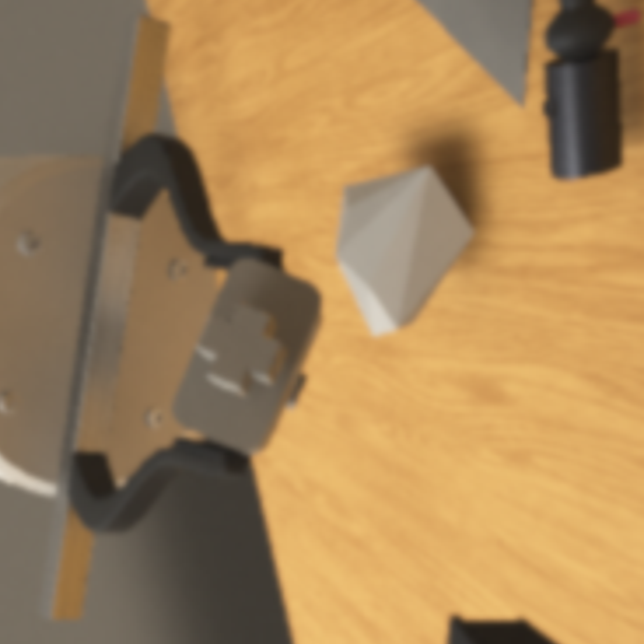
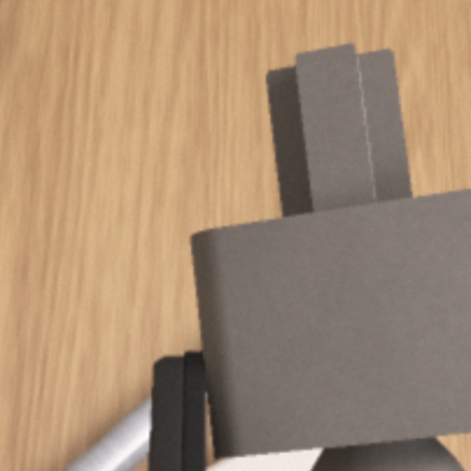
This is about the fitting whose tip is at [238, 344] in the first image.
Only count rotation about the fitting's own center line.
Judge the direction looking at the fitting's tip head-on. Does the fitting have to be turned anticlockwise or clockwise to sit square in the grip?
anticlockwise
